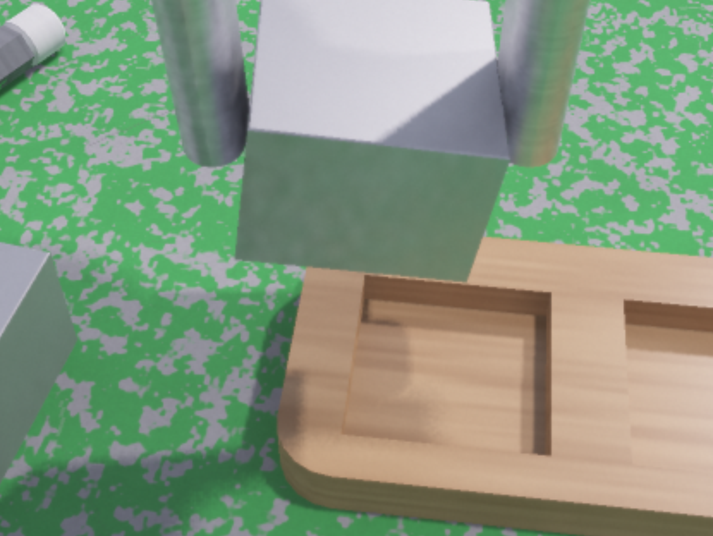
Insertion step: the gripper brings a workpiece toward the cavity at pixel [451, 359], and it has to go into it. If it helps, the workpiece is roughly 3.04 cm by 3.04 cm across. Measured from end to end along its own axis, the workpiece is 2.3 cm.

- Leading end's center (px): (352, 188)
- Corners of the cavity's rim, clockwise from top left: (364, 274), (551, 292), (551, 456), (340, 434)
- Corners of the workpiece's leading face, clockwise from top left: (249, 103), (452, 127), (466, 283), (234, 261)
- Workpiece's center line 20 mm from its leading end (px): (375, 77)
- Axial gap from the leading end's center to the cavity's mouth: 32.2 mm
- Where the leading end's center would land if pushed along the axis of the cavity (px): (351, 328)
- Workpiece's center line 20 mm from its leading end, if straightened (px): (352, 76)
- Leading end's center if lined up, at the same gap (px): (468, 221)
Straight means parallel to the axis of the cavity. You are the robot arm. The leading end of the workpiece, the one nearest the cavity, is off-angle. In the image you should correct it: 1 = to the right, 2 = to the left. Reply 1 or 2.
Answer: 1
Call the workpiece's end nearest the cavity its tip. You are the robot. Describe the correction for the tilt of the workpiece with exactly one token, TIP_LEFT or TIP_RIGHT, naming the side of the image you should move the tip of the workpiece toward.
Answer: TIP_RIGHT
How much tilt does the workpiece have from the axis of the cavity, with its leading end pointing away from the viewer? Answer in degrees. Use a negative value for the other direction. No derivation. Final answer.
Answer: -1
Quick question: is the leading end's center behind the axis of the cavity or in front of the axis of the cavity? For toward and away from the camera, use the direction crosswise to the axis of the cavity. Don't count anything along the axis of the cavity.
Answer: Behind
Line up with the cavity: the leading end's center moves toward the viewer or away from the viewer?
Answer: Toward
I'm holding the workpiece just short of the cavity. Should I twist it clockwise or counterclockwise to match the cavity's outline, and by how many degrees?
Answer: Clockwise, 7 degrees.
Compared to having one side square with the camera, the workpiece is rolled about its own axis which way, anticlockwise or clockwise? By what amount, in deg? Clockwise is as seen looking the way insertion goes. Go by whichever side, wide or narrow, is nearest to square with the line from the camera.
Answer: Anticlockwise, 8°
